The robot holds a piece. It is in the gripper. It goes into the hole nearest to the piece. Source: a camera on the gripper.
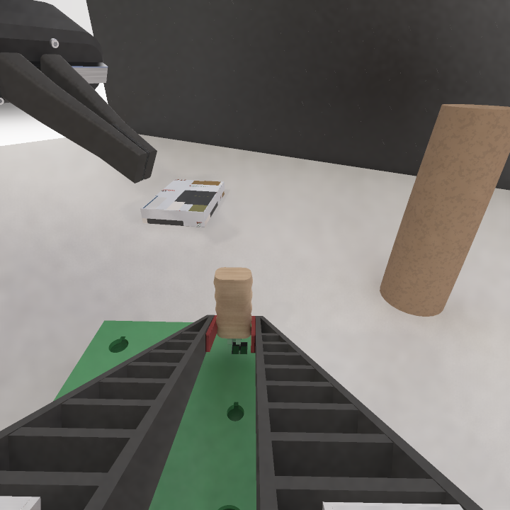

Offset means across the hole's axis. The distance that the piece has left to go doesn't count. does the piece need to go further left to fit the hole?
no
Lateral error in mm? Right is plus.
-2.5 mm
